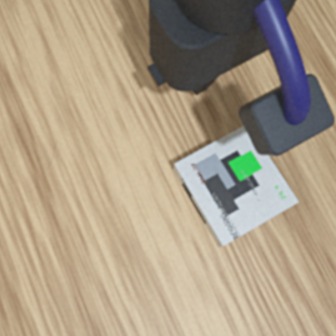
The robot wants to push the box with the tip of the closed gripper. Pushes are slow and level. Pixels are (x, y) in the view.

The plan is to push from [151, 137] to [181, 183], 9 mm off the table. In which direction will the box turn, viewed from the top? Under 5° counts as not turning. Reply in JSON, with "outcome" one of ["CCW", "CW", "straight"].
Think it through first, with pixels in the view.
In the view, it goes mostly down.
The center of mass is at [233, 185].
The push's line passes left of the center of mass.
Pushing down, left of the center of mass, turns it counterclockwise.
Answer: {"outcome": "CCW"}
